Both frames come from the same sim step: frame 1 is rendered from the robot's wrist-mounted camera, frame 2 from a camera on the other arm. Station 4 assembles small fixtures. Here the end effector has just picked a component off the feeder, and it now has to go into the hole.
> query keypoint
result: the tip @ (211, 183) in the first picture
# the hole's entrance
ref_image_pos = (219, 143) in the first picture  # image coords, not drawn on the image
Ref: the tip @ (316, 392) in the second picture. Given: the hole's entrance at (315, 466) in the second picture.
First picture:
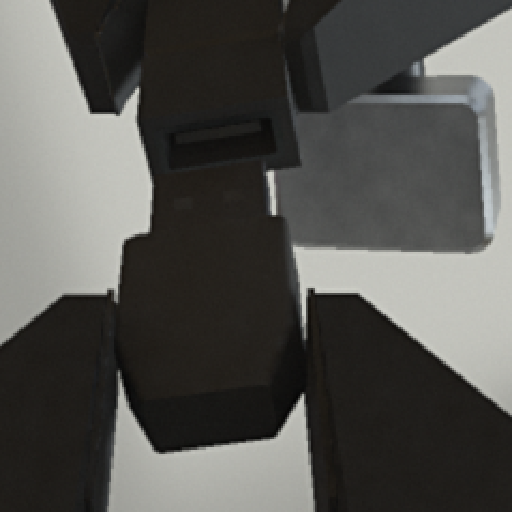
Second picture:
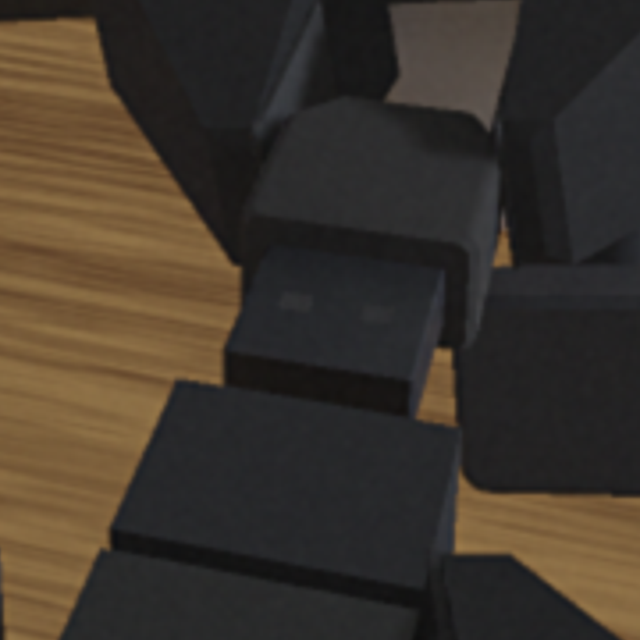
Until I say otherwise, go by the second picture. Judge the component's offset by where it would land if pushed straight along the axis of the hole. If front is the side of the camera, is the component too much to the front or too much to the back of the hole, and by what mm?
Too much to the front, 1 mm.
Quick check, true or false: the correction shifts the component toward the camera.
False
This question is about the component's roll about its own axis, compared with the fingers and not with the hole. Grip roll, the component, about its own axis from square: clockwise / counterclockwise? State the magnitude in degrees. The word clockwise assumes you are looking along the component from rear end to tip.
Counterclockwise, 10 deg
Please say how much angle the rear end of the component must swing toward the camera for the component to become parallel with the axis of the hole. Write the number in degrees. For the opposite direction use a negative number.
1
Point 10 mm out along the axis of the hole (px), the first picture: (220, 202)
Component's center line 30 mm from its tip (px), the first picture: (210, 405)
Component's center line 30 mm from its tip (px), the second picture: (402, 148)
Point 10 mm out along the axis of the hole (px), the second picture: (349, 363)
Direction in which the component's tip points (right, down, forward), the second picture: [-0.26, 0.37, -0.89]
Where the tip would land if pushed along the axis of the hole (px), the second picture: (297, 447)
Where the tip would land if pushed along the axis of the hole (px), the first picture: (211, 153)
